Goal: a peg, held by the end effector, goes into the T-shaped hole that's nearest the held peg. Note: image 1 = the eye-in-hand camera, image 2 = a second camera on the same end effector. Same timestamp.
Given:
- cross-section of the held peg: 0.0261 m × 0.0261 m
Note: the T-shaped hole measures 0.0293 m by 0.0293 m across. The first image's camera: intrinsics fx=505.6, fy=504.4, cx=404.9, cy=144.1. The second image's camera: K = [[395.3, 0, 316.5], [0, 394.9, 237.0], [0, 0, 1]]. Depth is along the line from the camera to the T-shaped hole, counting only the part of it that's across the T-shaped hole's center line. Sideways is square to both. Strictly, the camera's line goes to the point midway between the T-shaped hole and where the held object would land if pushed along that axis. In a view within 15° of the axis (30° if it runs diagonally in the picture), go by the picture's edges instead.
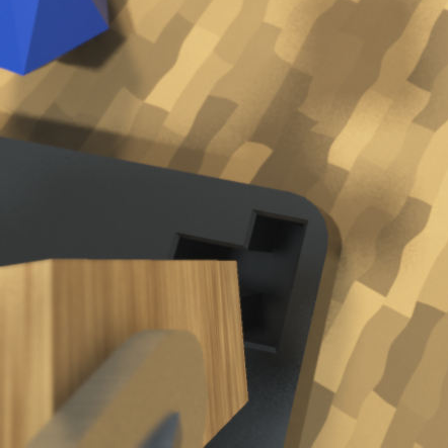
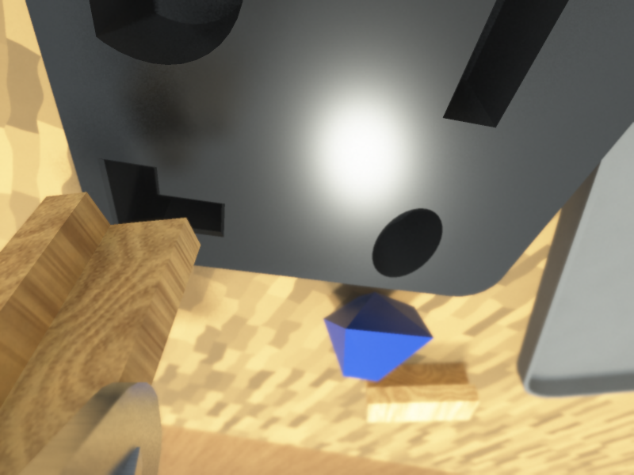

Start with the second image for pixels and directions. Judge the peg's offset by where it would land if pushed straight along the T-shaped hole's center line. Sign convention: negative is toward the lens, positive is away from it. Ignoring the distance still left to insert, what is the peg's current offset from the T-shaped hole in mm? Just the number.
-12.1

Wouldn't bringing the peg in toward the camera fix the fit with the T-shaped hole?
No

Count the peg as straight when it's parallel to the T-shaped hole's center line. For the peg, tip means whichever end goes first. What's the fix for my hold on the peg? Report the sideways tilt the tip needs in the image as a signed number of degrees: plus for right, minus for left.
-2.3°

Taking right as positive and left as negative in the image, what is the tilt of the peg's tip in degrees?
2.3°

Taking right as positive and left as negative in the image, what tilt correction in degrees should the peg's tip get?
-2.3°

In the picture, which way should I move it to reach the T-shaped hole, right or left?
right

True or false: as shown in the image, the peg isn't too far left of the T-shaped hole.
False

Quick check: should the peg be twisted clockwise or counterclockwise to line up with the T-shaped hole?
clockwise
